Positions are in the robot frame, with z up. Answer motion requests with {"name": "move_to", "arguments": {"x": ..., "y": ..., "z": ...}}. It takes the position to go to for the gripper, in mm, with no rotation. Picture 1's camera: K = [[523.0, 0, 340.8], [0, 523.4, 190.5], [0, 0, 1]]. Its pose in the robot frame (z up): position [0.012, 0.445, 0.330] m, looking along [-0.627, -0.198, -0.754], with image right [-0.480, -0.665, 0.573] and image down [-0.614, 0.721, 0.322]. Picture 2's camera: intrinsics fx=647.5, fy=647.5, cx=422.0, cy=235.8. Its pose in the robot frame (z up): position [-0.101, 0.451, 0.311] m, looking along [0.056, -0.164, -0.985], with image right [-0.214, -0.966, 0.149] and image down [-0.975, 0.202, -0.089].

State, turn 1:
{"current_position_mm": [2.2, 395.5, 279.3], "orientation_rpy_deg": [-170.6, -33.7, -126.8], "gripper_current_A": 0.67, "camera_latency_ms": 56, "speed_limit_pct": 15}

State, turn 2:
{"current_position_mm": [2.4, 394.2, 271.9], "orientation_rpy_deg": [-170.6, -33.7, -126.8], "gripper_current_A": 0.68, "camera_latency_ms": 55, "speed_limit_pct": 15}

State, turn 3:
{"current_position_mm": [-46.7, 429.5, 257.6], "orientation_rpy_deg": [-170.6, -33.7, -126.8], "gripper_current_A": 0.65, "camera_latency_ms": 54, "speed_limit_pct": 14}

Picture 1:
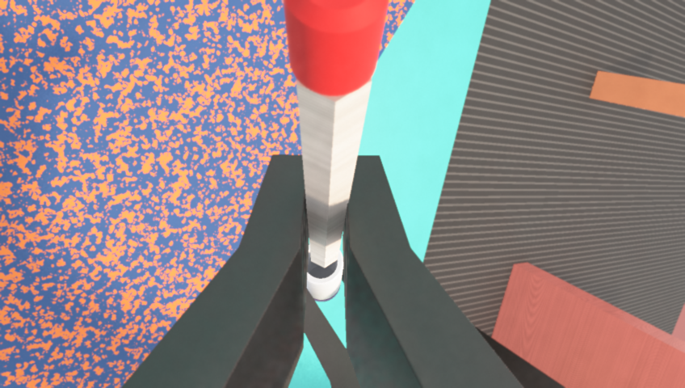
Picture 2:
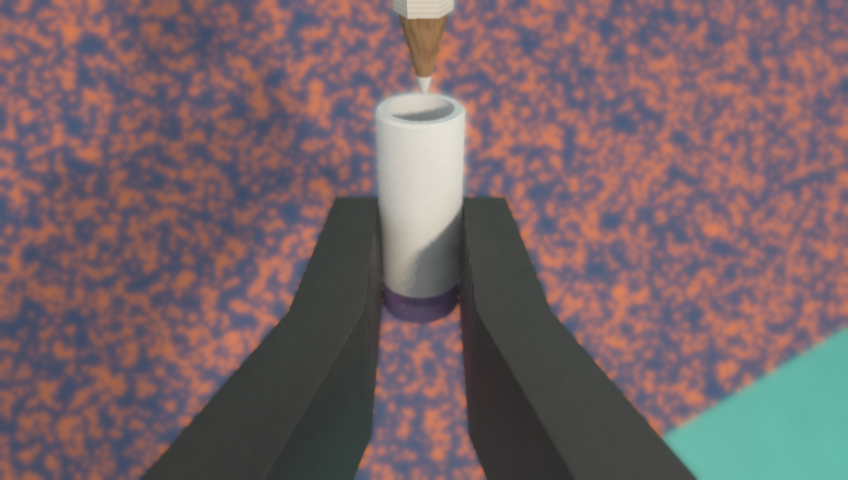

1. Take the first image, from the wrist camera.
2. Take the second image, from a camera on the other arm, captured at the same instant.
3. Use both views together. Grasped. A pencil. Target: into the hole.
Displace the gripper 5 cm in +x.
{"name": "move_to", "arguments": {"x": 3.3, "y": 429.5, "z": 257.6}}

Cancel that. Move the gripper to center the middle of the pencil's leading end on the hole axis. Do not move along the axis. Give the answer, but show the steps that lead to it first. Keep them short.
Now at [-46.7, 429.5, 257.6]
Move by [0.3, 0.4, -0.4]
x: -46.7 + 0.3 = -46.4
y: 429.5 + 0.4 = 429.9
z: 257.6 - 0.4 = 257.2
=> {"name": "move_to", "arguments": {"x": -46.4, "y": 429.9, "z": 257.2}}

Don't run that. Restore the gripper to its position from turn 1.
{"name": "move_to", "arguments": {"x": 2.2, "y": 395.5, "z": 279.3}}
